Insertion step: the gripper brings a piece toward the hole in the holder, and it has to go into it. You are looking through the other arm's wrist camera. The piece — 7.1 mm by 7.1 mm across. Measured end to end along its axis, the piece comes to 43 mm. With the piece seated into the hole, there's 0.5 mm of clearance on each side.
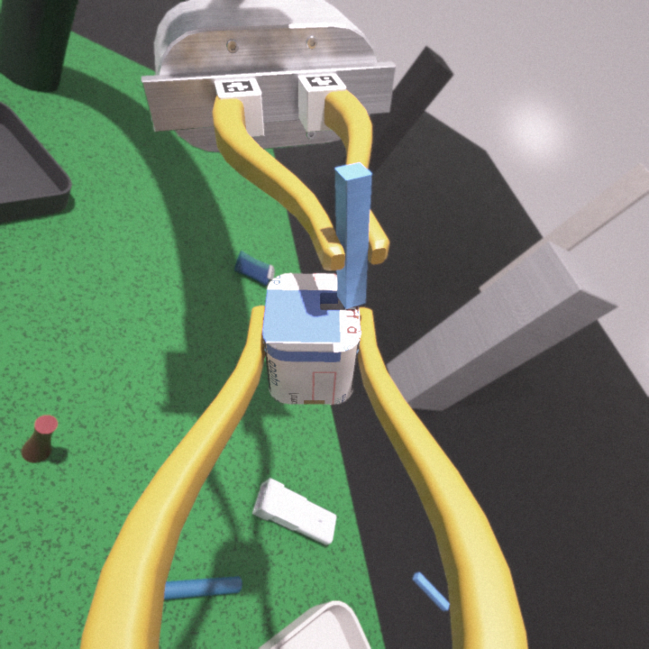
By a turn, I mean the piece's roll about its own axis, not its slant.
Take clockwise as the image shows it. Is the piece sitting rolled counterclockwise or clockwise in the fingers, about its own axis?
Counterclockwise
